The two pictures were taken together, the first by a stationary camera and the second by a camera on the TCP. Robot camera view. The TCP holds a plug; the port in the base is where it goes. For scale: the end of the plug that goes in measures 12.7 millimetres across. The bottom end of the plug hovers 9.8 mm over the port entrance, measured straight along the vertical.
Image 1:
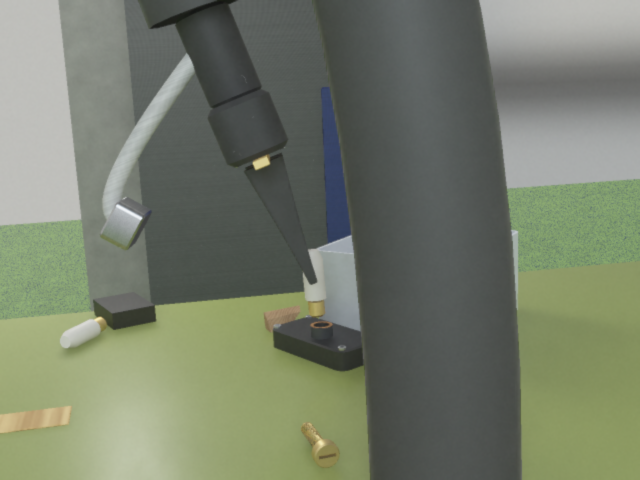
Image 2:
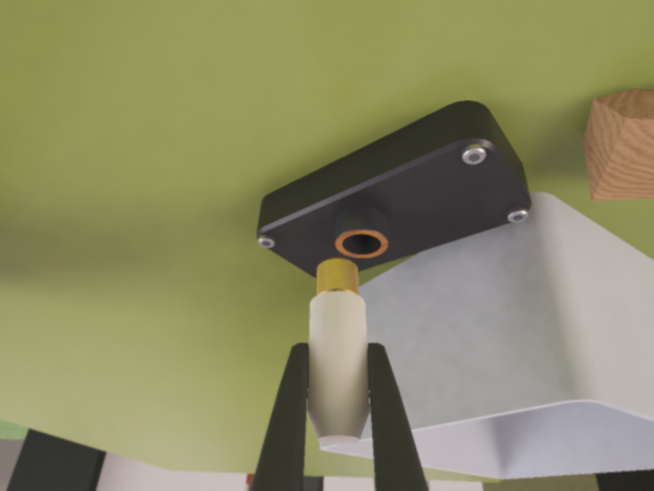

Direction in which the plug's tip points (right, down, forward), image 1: [0.09, 0.98, 0.16]
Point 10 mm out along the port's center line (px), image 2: x=361, y=271
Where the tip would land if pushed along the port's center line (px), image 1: x=318, y=328

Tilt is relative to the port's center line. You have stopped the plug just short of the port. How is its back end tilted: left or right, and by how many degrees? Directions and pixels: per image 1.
Left, 3°
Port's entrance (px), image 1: x=321, y=324
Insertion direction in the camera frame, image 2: [0.05, -0.85, 0.53]
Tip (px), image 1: x=317, y=316
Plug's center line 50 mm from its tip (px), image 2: x=338, y=431
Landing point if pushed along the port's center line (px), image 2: x=338, y=238
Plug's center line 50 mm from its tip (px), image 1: x=311, y=253

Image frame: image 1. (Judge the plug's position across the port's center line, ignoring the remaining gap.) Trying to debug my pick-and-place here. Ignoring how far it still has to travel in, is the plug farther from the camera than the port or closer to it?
Closer

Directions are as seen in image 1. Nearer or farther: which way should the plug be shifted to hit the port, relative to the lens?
Farther
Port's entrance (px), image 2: x=361, y=244

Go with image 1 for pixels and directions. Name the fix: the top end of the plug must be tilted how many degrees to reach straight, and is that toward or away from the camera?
2 degrees toward the camera

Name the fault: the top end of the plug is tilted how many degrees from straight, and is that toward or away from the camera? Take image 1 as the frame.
2 degrees away from the camera
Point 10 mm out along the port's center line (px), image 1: x=320, y=312
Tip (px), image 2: x=337, y=264

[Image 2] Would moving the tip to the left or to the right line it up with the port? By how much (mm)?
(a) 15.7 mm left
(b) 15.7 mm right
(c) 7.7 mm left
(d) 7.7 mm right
d

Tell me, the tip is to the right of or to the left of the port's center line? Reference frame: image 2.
Left
